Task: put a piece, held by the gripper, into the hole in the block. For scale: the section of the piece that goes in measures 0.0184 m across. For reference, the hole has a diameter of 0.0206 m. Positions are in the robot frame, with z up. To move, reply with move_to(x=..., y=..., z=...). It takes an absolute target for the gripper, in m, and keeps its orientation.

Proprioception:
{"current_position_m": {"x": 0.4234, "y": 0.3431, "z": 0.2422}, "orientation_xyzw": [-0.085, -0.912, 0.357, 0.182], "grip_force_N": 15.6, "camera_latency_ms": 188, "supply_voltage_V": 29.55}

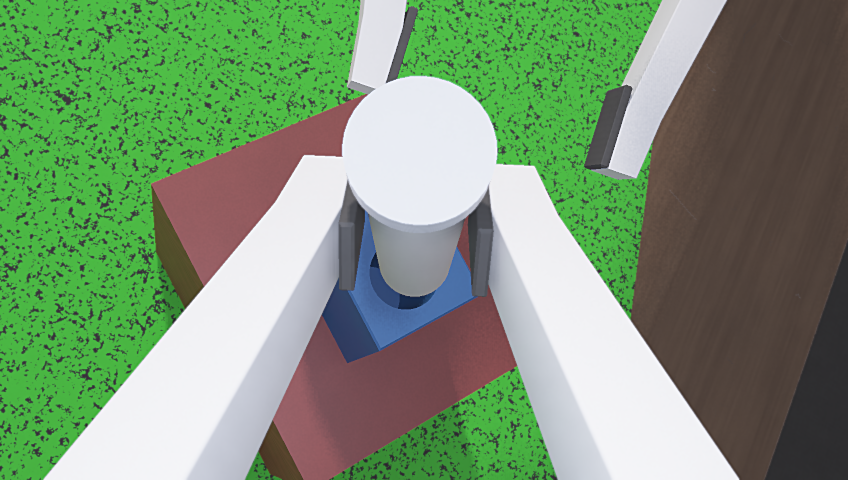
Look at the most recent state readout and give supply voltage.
29.55 V
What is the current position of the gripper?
{"x": 0.4234, "y": 0.3431, "z": 0.2422}
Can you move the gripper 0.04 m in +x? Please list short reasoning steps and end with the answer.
Now at {"x": 0.4234, "y": 0.3431, "z": 0.2422}
Move by {"x": 0.0400, "y": 0.0000, "z": 0.0000}
x: 0.4234 + 0.0400 = 0.4634
y: 0.3431 + 0.0000 = 0.3431
z: 0.2422 + 0.0000 = 0.2422
Final answer: move_to(x=0.4634, y=0.3431, z=0.2422)
